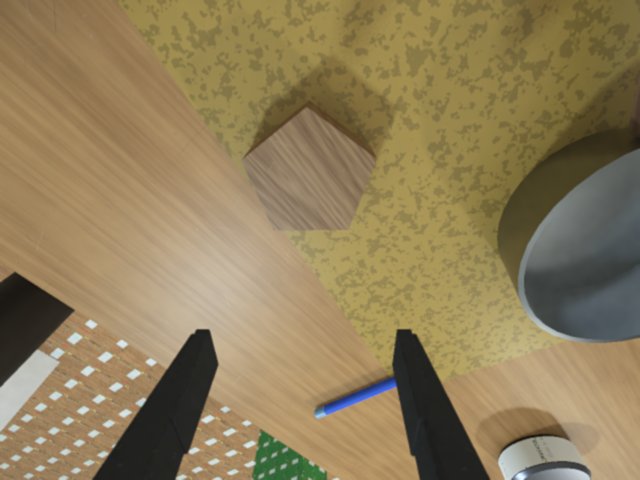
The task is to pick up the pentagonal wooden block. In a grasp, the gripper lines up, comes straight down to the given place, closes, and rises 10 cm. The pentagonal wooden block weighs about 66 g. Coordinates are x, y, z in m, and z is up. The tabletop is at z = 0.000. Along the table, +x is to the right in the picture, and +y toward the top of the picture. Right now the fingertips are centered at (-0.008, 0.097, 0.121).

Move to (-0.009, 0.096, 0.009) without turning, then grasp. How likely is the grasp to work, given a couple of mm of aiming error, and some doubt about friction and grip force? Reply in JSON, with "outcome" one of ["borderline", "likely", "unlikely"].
{"outcome": "likely"}
